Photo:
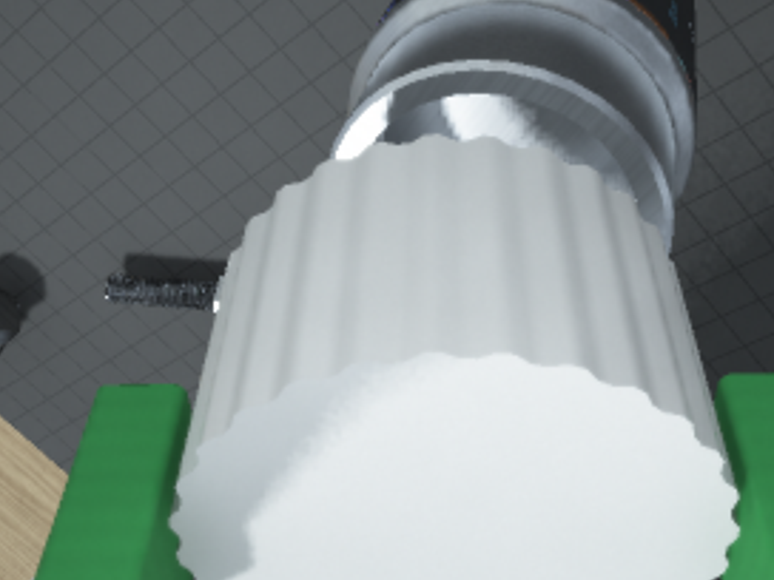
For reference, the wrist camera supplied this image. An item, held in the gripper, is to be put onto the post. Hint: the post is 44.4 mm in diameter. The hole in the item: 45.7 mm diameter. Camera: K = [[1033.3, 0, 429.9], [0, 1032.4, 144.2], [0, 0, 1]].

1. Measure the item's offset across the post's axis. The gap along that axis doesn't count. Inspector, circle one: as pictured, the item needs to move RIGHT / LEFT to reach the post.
Right

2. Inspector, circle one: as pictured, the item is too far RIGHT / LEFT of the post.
Left

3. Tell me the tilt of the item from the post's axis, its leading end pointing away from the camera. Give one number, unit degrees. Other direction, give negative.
-2.8

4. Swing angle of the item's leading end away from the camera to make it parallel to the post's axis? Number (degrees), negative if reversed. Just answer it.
2.8

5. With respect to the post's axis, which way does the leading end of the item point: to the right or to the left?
left

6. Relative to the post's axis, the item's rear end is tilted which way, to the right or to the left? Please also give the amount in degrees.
12.7 degrees right

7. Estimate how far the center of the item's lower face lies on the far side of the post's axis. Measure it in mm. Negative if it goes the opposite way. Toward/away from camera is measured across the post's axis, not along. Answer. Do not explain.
0.6

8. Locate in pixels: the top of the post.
(491, 222)

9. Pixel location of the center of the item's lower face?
(449, 317)

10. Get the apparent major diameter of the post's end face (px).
340

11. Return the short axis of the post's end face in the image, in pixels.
275

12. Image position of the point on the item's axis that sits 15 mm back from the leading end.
(452, 427)

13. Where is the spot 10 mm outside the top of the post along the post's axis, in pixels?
(478, 270)

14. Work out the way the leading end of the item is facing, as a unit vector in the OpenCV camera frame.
[0.00, -0.59, 0.81]

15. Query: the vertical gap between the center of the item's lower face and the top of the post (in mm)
18.6

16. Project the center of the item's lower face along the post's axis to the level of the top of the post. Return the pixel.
(478, 222)
